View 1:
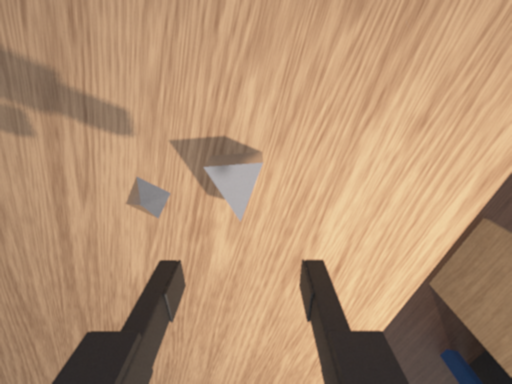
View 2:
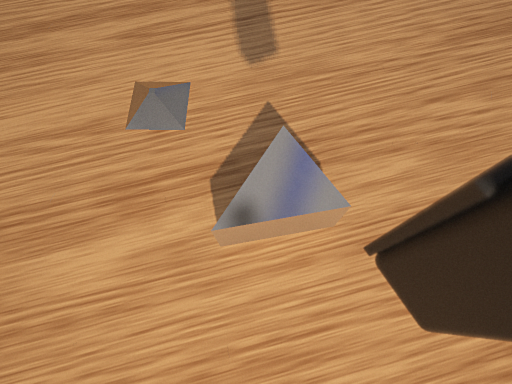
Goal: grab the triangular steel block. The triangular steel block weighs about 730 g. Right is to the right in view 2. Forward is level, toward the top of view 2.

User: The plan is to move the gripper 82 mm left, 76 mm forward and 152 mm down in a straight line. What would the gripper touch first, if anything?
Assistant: The solid steel pyramid
